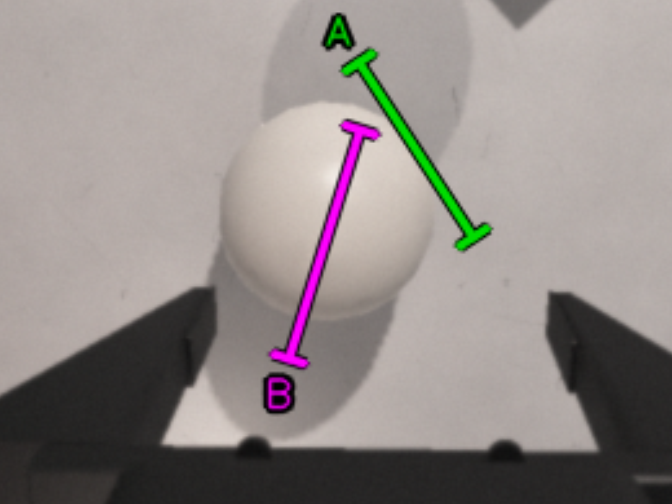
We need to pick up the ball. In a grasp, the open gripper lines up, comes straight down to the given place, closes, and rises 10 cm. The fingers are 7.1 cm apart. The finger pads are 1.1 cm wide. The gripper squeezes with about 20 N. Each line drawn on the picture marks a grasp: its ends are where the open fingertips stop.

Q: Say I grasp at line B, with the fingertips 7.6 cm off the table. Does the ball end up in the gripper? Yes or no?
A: No
